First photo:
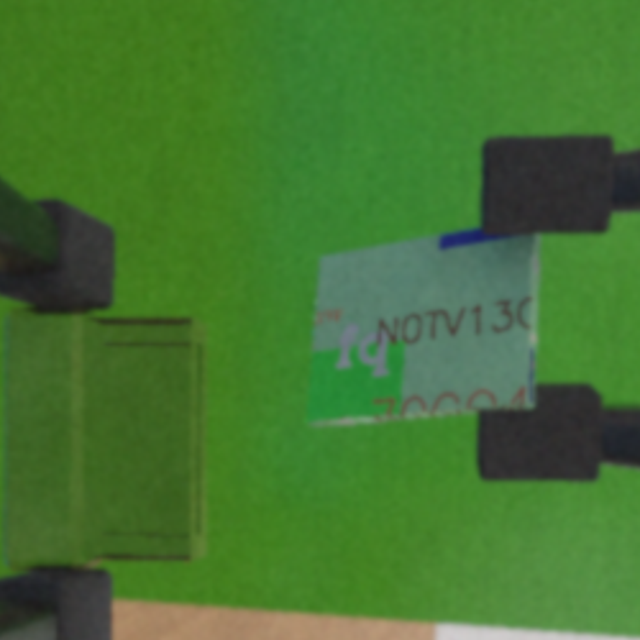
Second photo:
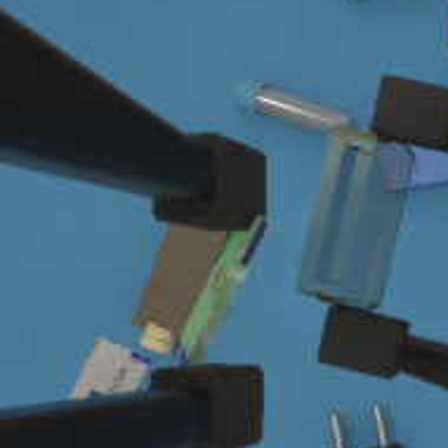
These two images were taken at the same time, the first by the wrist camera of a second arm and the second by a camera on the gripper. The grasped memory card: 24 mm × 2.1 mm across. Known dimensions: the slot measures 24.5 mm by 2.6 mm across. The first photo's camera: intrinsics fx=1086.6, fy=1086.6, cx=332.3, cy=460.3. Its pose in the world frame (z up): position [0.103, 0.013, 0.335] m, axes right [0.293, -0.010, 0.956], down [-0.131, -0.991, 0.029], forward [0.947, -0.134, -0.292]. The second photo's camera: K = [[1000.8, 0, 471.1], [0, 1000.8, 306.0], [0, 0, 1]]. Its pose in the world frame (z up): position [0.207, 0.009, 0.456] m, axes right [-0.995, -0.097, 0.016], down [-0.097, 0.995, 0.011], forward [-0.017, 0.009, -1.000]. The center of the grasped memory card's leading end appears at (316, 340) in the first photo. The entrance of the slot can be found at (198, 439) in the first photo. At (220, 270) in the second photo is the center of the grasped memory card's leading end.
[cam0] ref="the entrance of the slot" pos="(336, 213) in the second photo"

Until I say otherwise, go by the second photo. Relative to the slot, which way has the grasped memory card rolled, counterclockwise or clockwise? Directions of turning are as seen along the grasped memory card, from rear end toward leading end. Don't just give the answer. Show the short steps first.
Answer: Across its leading end, its midline runs from (214, 267) to (226, 273)
Matched to the slot, that would run from (213, 269) to (226, 271)
So it's rolled about 14° clockwise
=> clockwise
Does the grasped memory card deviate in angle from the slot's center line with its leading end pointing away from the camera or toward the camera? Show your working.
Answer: Leading end at (220, 270)
30 mm back along its center line: (225, 296)
If it were straight, that would be at (129, 261)
The difference has a component of 90.0 px toward the camera
At about 6.86 px/mm, that's 90.0 / 6.86 = 13.1 mm
Its rear end leans asin(13.1 / 30) = 26° that way, so its leading end points away from the camera
=> away
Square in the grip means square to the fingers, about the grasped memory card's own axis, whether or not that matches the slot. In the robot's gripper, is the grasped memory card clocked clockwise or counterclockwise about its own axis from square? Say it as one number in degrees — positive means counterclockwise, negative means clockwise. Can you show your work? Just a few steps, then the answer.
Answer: Across its leading end, its midline runs from (214, 267) to (226, 273)
Square in the fingers, that would run from (213, 270) to (226, 270)
So it's rolled about 25° clockwise
=> -25
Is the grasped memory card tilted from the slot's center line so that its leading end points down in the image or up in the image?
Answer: up
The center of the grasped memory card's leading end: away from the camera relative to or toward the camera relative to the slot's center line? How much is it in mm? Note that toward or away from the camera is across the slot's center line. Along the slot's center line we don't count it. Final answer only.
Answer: away, 13.3 mm
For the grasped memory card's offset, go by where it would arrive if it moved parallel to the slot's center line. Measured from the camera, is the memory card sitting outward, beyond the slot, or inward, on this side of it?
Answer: Outward
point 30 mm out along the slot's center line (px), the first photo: (434, 440)
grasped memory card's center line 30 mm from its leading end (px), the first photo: (519, 313)
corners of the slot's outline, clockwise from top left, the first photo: (197, 342), (201, 344), (200, 534), (195, 536)
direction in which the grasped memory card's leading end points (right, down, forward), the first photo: [-0.84, 0.05, 0.54]
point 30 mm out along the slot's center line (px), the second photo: (275, 192)
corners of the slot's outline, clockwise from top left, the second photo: (344, 143), (358, 146), (327, 282), (313, 278)
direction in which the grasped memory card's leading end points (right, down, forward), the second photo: [-0.26, -0.15, 0.95]
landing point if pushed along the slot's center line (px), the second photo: (251, 273)
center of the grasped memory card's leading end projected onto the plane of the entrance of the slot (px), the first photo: (221, 341)
